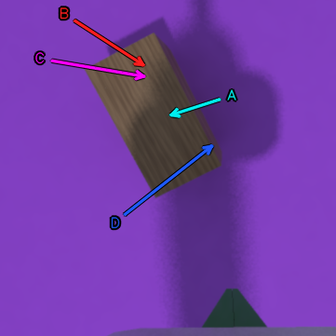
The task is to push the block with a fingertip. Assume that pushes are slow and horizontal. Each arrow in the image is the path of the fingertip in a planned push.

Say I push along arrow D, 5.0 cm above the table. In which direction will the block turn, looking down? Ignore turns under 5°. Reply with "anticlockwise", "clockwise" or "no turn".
anticlockwise
